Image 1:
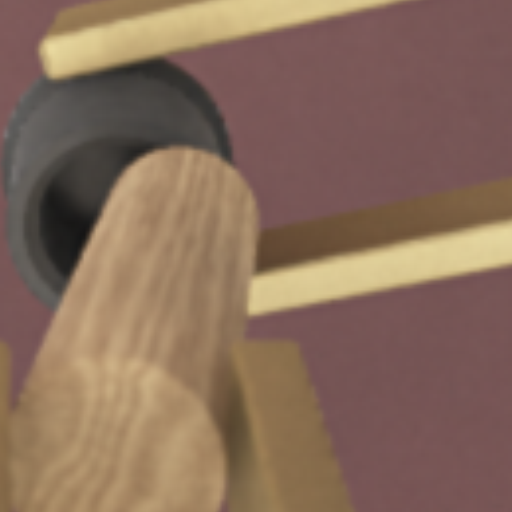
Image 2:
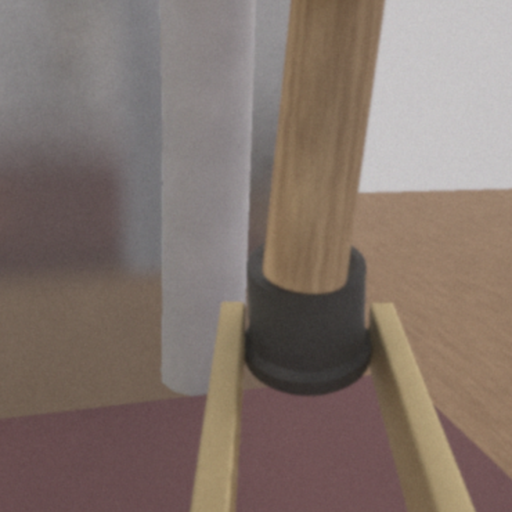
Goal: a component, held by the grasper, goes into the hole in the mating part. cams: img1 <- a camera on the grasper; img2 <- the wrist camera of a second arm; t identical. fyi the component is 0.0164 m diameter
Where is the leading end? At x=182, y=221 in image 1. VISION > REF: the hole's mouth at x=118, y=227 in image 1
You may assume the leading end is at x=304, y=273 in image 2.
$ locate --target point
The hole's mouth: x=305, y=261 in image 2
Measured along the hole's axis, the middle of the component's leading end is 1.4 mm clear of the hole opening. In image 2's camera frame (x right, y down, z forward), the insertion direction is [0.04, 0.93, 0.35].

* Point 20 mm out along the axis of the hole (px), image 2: x=304, y=172

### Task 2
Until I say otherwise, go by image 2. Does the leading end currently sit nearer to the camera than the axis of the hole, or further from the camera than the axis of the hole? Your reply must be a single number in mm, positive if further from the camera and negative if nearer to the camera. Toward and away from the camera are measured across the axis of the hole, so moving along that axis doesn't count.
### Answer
-7.0

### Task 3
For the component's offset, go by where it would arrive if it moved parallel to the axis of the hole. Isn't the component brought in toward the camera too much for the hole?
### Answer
Yes
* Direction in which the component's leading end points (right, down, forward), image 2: [-0.09, 0.96, 0.27]
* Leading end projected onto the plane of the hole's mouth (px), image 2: x=304, y=279
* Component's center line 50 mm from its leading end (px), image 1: x=135, y=384

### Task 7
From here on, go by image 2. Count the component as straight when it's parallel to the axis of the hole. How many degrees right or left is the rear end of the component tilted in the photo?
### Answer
7° right.
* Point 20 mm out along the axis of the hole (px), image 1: x=120, y=301
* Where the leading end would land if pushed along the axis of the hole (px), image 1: x=181, y=217
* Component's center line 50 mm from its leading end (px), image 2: x=335, y=14

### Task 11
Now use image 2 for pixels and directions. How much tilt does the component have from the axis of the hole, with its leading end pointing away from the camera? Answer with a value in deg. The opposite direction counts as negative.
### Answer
-6
